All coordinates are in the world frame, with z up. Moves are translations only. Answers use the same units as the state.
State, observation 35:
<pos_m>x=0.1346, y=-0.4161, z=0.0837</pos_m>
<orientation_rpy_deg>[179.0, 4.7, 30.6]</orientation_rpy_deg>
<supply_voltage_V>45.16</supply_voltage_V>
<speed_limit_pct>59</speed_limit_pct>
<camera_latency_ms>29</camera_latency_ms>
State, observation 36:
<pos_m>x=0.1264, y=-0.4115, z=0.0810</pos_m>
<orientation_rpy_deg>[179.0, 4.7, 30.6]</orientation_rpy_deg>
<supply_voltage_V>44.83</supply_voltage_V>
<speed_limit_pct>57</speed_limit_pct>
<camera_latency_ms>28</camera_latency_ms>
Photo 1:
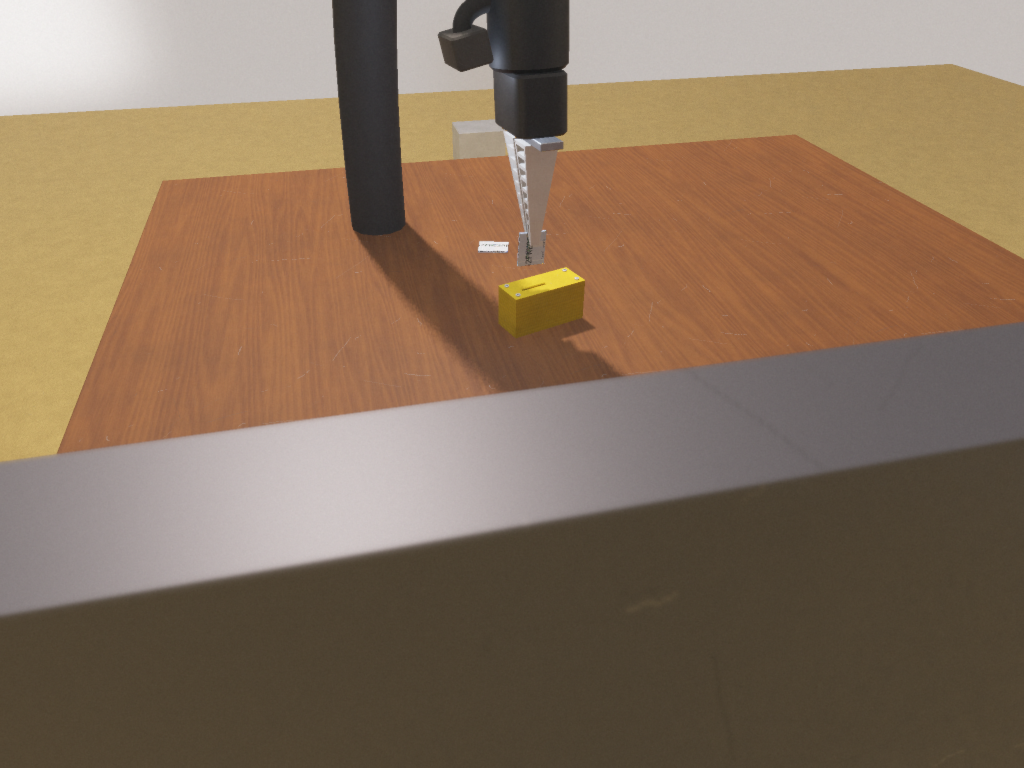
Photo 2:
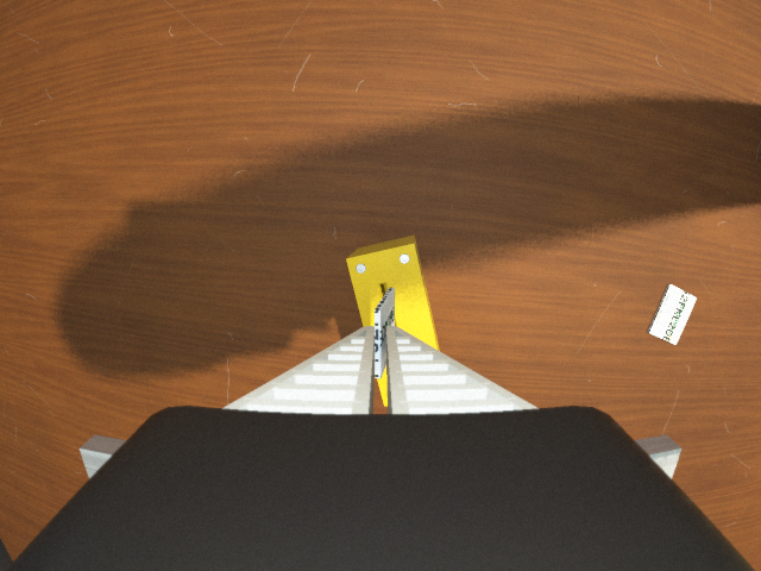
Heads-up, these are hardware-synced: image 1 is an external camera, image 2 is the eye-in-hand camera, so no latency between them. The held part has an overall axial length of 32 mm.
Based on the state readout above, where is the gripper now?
x=0.1264, y=-0.4115, z=0.0810
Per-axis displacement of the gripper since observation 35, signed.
x=-0.0082, y=0.0046, z=-0.0027
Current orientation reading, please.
[179.0, 4.7, 30.6]
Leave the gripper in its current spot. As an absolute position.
x=0.1264, y=-0.4115, z=0.0810
